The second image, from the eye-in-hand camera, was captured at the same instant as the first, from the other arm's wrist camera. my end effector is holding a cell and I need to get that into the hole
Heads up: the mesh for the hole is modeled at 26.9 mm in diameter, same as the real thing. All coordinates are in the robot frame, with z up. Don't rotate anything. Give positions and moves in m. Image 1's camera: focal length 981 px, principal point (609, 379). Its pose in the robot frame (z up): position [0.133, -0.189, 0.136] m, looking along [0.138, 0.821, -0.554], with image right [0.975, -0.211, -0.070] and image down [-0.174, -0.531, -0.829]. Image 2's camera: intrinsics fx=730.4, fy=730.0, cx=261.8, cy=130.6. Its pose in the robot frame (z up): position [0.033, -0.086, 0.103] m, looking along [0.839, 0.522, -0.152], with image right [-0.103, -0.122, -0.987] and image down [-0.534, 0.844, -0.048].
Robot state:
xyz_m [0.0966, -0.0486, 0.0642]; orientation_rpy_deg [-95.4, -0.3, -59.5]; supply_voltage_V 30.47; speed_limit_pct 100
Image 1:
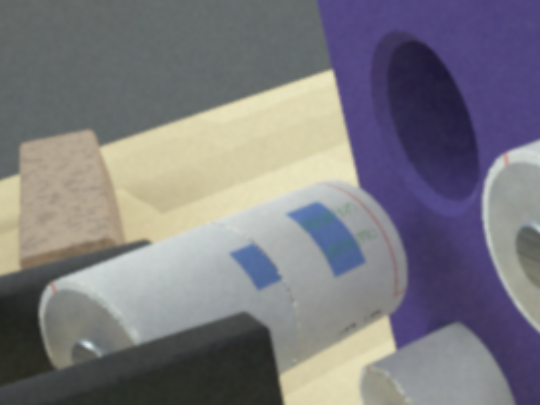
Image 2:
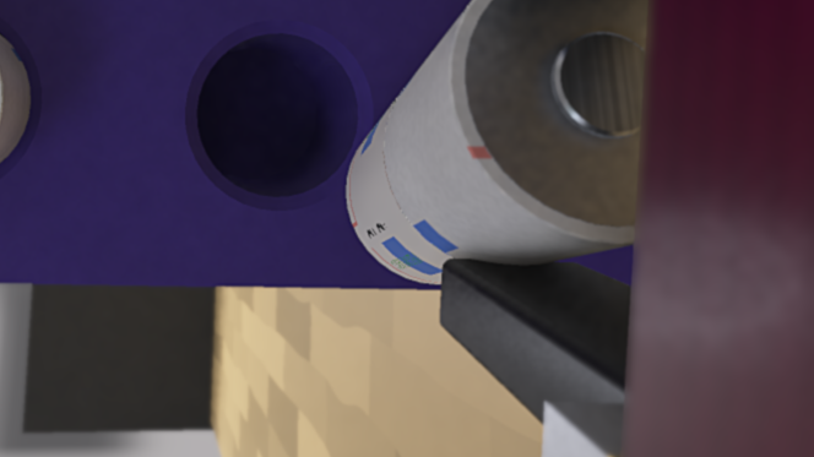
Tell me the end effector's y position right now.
-0.0486

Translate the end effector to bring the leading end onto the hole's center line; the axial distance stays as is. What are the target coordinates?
[0.1021, -0.0579, 0.0855]

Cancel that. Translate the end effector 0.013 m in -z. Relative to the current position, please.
[0.0000, 0.0000, -0.0130]

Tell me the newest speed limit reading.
100%
